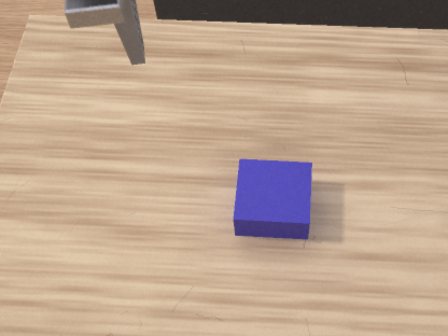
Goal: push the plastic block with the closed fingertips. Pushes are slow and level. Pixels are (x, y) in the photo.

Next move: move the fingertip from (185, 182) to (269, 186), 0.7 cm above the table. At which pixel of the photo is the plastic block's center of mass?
(273, 199)

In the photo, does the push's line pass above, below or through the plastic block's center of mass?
Above it

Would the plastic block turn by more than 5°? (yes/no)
yes
